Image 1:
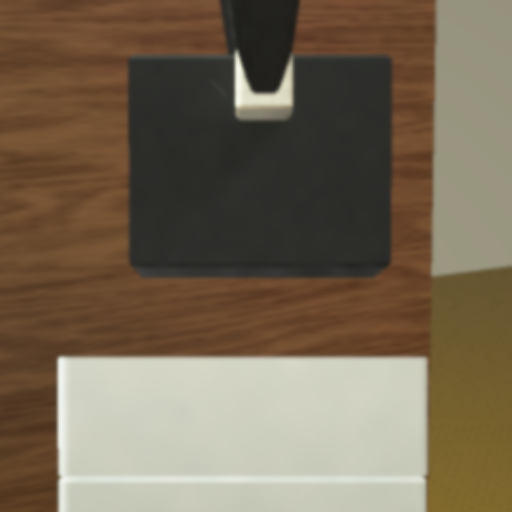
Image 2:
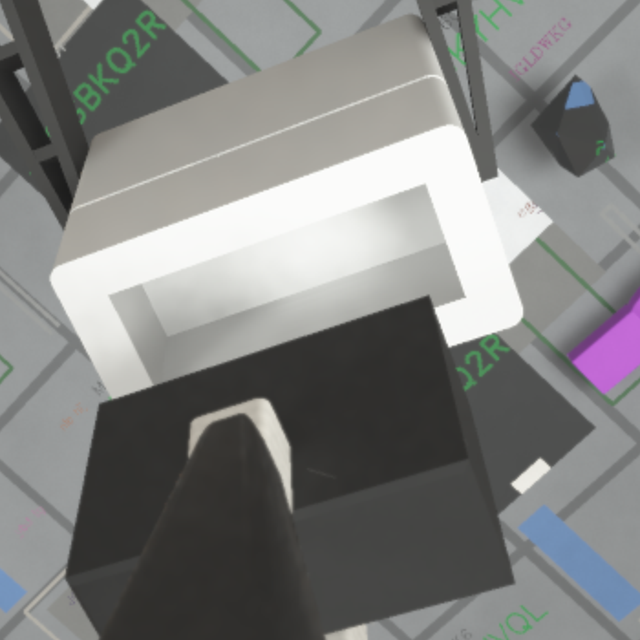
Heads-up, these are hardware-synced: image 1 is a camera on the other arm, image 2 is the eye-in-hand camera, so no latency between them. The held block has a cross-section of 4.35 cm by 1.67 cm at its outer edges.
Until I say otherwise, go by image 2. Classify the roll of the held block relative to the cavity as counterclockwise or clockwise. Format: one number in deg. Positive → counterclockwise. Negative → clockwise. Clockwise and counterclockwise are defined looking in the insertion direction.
0
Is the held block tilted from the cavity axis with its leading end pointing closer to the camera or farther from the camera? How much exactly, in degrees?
0°
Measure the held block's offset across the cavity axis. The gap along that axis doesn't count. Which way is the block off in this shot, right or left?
It's off to the left.
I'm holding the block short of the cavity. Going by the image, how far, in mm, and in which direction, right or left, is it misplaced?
1 mm, left
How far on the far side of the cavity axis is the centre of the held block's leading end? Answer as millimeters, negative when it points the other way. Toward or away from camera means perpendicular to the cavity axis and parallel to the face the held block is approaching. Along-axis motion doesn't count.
7
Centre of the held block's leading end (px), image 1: (258, 273)
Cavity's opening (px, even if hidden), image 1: (241, 360)
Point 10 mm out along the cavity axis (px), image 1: (241, 300)
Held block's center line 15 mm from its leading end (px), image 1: (258, 186)
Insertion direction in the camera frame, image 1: [0.00, 1.00, 0.03]
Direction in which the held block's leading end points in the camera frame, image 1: [0.00, 1.00, 0.03]
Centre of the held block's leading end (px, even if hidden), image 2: (282, 400)
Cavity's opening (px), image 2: (285, 296)
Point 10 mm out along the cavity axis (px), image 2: (286, 333)
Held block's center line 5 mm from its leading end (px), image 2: (282, 422)
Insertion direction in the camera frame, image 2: [0.06, -0.51, 0.86]
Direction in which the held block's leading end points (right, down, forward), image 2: [0.06, -0.51, 0.86]
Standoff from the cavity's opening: 15 mm
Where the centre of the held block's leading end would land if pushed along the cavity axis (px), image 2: (280, 340)
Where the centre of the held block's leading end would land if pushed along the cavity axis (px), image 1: (258, 361)
